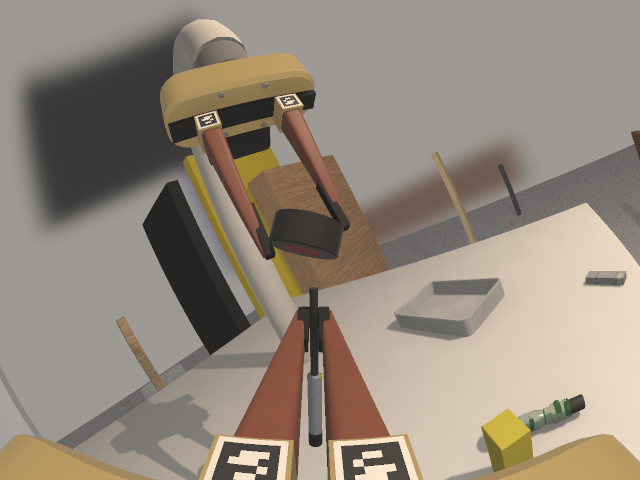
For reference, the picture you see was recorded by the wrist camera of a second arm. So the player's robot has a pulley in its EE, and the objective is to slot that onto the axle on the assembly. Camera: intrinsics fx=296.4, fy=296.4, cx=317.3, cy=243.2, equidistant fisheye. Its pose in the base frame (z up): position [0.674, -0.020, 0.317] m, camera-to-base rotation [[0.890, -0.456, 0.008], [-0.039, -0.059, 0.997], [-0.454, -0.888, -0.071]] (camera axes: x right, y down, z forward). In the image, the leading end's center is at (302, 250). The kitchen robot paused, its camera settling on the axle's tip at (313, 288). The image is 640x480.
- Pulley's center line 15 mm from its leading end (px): (308, 226)
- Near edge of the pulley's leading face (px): (304, 244)
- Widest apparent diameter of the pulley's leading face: 72 px
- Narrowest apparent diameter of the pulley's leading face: 11 px
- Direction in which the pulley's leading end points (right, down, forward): [-0.21, 0.96, -0.19]
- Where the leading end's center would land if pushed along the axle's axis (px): (303, 277)

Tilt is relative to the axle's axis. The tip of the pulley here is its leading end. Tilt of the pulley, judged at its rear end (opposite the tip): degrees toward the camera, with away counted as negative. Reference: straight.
-17°

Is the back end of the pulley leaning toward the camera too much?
No

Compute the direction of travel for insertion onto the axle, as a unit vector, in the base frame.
[-0.45, 0.04, -0.89]

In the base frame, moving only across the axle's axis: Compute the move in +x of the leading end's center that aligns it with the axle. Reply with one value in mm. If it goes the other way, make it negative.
4.5

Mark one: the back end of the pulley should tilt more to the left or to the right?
left

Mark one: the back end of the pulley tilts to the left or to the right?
right

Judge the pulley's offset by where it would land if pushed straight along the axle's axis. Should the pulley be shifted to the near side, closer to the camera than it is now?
Yes

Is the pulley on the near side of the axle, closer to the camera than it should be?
No

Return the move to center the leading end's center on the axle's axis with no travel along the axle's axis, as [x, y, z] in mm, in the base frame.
[4.5, -25.5, -3.4]
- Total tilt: 21°
